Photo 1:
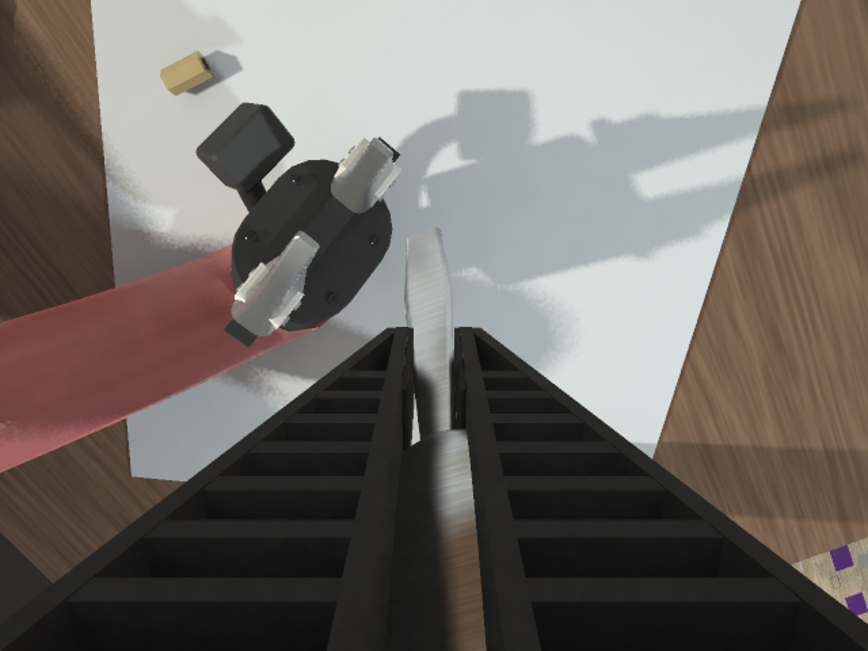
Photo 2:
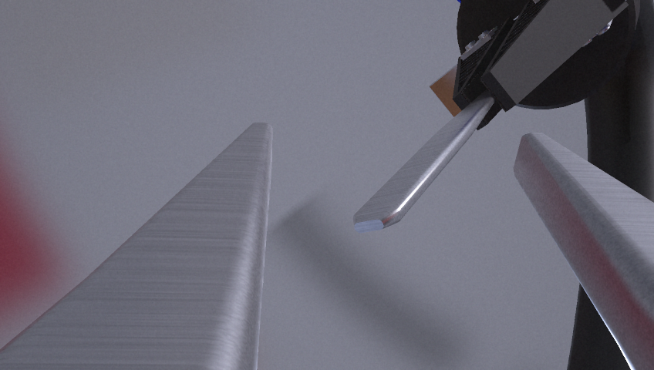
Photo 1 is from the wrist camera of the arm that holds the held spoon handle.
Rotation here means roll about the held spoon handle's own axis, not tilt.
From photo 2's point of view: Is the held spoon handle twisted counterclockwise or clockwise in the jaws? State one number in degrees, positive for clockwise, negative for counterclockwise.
20
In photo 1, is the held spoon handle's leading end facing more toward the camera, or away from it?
Away
